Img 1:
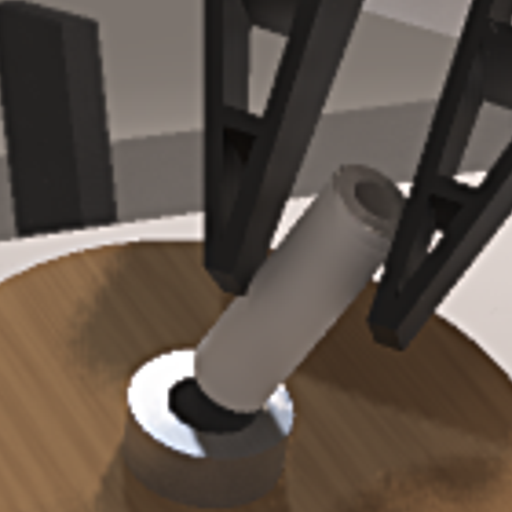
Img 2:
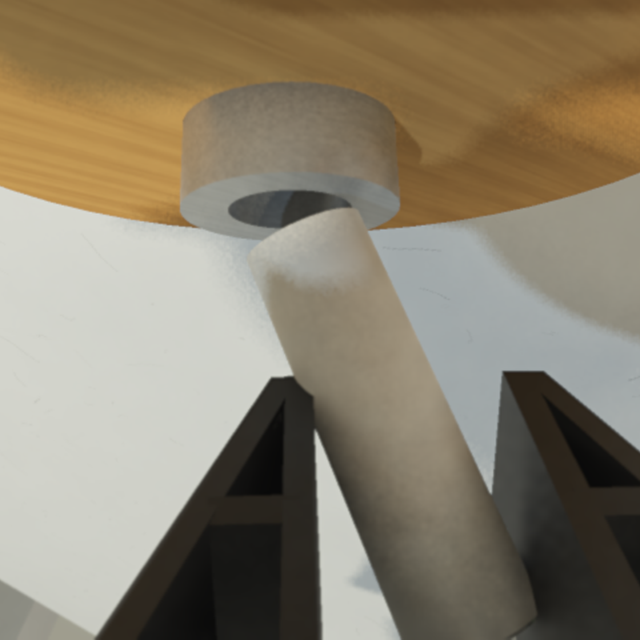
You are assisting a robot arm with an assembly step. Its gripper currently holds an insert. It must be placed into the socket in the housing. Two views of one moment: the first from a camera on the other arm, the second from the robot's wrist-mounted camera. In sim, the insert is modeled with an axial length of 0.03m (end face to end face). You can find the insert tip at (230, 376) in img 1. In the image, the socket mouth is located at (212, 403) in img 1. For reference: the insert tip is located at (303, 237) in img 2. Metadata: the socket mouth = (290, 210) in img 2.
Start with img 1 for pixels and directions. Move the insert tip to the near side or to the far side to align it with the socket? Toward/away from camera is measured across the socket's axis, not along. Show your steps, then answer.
Img 1: tip at (230, 376), socket at (212, 403)
Img 2: tip at (303, 237), socket at (290, 210)
Let g be the gap along the axis, d the offset away from img 1's camera, and s the offset to the right in img 1
s ≈ 1.4 mm
In img 1 it looks 3.3 mm out along the axis: 0.77 g + 0.64 d = 3.3
In img 2 it looks 2.1 mm out along the axis: 0.95 g - 0.3 d - 0.07 s = 2.1
Solving: g = 2.9 mm, d = 1.7 mm
So: Near side
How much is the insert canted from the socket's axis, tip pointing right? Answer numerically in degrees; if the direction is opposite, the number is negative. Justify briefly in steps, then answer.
Tip at (230, 376)
20 mm back along its center line: (324, 261)
If it were straight, that would be at (258, 226)
The difference has a component of 70.6 px right
At about 9.78 px/mm, that's 70.6 / 9.78 = 7.2 mm
Its rear end leans asin(7.2 / 20) = 21° that way, so its tip points left
So: -21
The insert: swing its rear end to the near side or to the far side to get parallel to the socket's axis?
Far side
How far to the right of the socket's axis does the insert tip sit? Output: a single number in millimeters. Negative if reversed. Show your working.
Tip at (230, 376), socket at (212, 403)
Gap along the axis ≈ 2.8 mm
Pushed straight in, it lands at (226, 396)
Its miss has a component of 13.2 px right
Scale that way ≈ 9.17 px/mm
Offset = 13.2 / 9.17 = 1.4 mm
So: +1.4
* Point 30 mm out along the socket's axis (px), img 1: (254, 175)
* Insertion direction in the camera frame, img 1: [-0.20, 0.73, 0.65]
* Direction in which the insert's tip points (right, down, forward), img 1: [-0.53, 0.56, 0.64]
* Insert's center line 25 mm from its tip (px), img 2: (445, 562)
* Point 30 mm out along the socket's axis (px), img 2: (295, 629)
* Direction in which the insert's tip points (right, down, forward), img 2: [-0.39, -0.85, 0.36]
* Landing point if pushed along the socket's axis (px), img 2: (302, 202)
